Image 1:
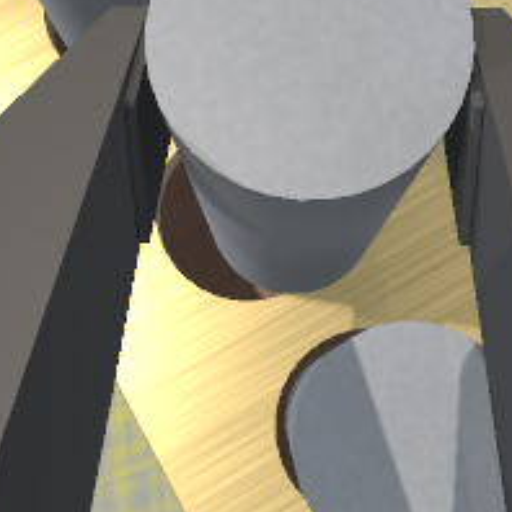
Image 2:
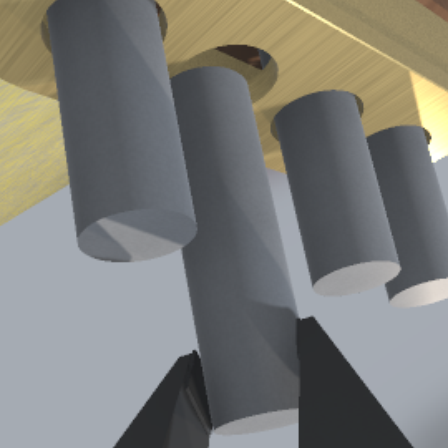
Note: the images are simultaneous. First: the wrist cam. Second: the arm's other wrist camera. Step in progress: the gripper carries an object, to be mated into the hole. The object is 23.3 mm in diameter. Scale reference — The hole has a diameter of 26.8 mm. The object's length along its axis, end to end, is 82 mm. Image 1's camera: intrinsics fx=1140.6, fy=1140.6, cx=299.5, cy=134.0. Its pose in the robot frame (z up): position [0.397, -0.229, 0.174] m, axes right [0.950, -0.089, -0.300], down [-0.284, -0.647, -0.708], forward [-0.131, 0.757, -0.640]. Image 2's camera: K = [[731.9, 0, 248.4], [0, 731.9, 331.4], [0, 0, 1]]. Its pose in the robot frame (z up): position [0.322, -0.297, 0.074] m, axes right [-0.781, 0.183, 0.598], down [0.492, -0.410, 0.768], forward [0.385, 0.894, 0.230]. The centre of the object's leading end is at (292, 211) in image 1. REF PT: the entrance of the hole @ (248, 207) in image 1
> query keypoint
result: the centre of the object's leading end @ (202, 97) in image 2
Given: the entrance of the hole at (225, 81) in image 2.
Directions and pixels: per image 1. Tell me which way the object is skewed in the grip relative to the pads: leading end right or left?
Left
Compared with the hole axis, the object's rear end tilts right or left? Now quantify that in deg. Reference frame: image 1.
0°
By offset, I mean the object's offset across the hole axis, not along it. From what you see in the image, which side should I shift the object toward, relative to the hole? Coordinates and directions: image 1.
The left
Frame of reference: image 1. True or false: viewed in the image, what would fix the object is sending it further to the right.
False
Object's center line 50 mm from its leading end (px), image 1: (300, 135)
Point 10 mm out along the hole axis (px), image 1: (246, 196)
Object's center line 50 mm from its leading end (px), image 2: (239, 283)
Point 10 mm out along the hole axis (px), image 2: (232, 116)
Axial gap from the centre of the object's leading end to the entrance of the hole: 2.7 mm
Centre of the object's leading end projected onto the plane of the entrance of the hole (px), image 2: (200, 87)
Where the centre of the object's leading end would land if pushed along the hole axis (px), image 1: (292, 213)
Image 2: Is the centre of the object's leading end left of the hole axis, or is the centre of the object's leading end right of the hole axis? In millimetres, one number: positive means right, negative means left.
-6.4
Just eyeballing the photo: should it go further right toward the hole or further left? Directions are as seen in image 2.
It should go further right.
